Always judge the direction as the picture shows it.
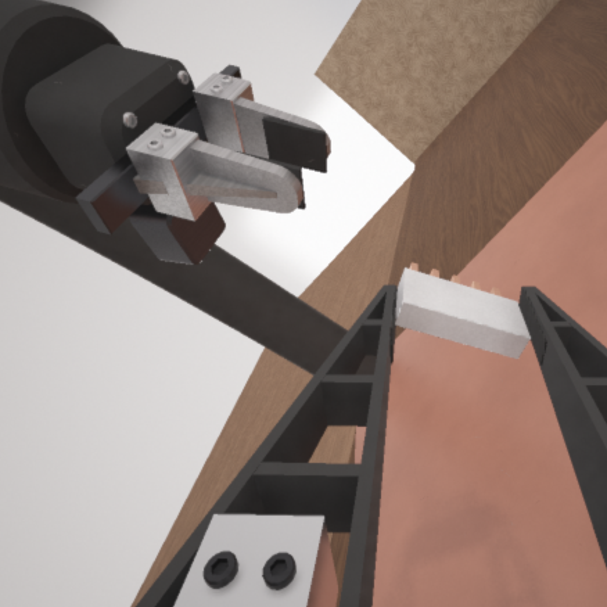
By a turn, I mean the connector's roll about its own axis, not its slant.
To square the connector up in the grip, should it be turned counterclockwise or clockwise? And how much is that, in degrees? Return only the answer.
18° counterclockwise
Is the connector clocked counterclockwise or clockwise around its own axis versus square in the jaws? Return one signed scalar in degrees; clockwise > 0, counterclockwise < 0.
18
